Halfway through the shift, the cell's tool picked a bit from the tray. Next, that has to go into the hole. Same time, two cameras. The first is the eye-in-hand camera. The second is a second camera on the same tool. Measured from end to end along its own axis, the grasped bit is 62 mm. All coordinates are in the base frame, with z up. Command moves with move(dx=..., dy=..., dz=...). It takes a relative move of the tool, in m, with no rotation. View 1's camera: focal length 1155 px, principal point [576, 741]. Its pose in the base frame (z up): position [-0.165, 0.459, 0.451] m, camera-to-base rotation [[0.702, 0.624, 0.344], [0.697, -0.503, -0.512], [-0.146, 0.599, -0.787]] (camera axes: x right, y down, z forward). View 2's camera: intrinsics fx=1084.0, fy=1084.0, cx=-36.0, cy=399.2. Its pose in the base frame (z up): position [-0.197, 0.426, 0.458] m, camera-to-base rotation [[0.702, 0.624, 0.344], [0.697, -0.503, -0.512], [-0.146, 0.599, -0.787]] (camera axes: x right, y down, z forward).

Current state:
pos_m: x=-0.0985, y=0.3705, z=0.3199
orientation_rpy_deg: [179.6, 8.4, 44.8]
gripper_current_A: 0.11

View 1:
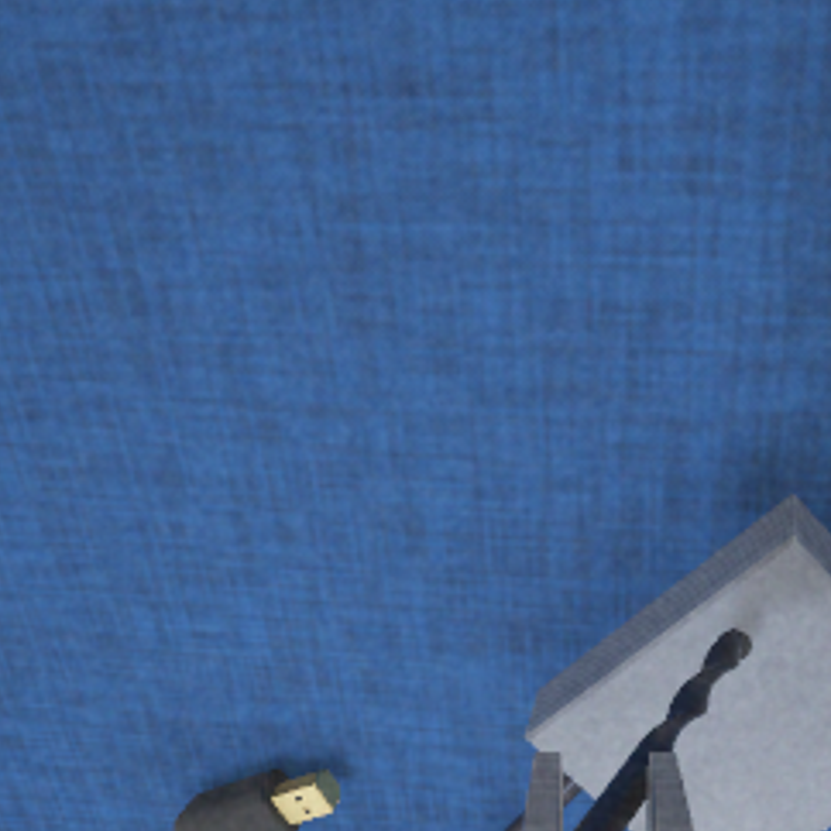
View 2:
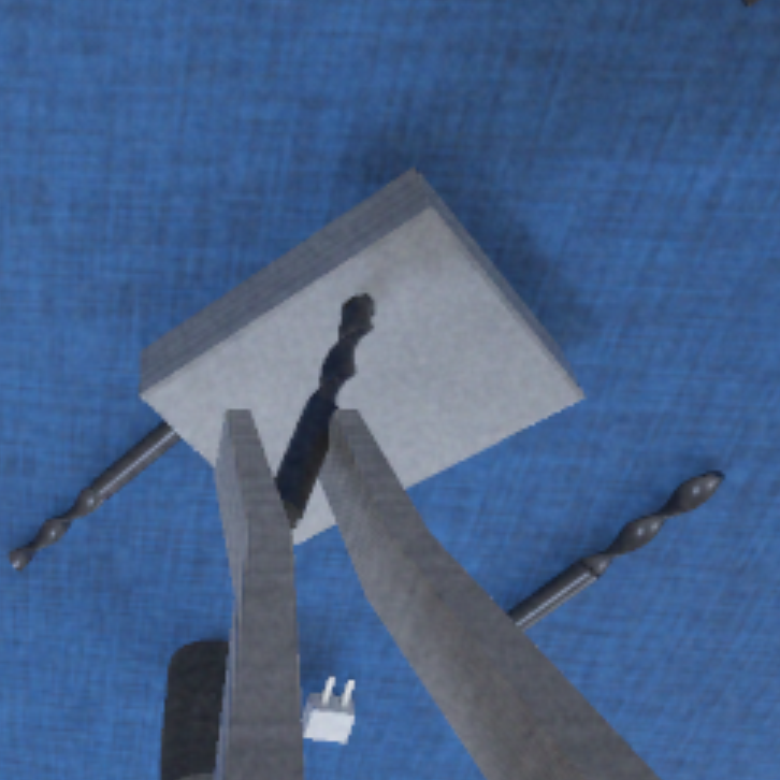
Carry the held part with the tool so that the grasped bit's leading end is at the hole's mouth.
move(dx=0.0017, dy=-0.0018, dz=-0.0028)

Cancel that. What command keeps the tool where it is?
move(dx=0.0000, dy=0.0000, dz=0.0000)
